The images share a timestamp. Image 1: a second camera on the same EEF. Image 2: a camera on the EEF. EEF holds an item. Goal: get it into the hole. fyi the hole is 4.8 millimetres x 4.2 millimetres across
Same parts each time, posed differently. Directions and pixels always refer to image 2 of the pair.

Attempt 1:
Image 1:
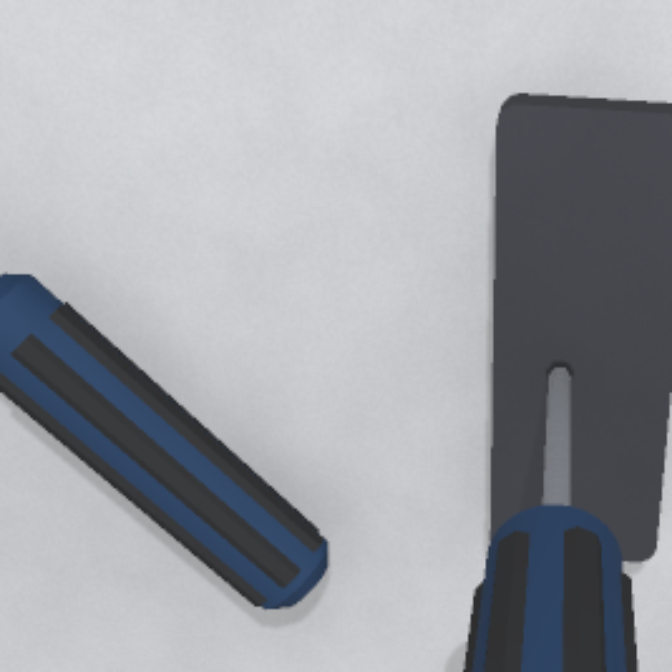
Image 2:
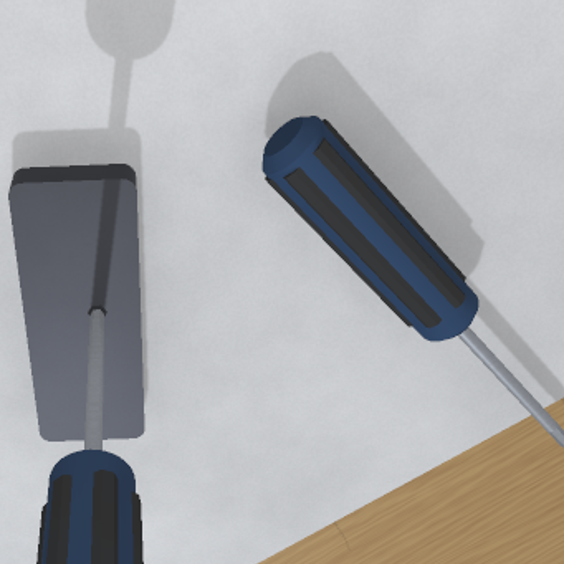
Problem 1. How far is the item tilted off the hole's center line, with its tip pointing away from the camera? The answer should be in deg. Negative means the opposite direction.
0
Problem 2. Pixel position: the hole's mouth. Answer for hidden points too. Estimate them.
(97, 312)
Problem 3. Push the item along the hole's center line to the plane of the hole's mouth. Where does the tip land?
(97, 312)
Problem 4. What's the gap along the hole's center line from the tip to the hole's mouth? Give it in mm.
1.0 mm

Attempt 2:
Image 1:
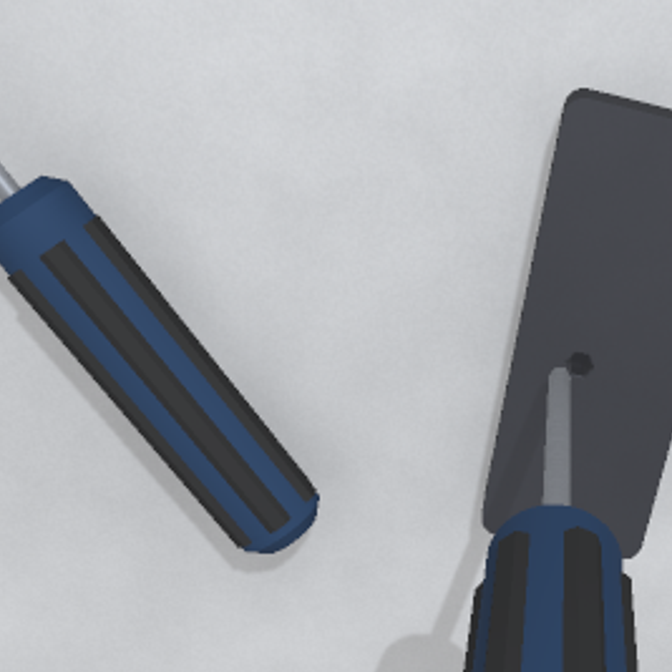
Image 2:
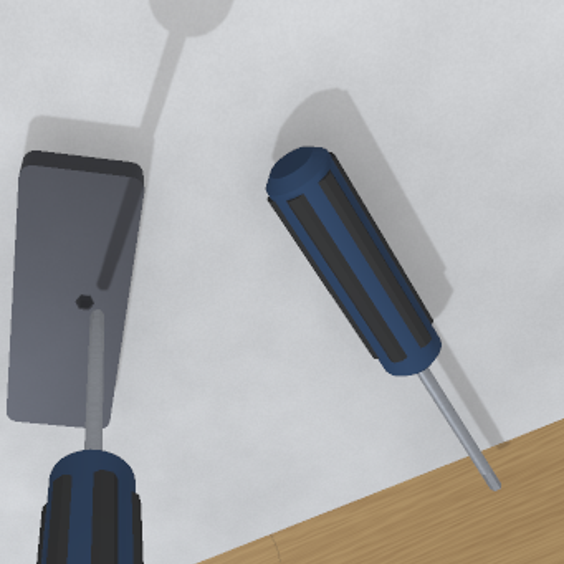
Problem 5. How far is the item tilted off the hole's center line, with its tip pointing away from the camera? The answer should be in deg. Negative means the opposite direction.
0
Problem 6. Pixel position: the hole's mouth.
(84, 302)
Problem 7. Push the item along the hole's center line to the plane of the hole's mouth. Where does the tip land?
(97, 302)
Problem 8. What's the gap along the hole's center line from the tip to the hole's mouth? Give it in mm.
6.7 mm
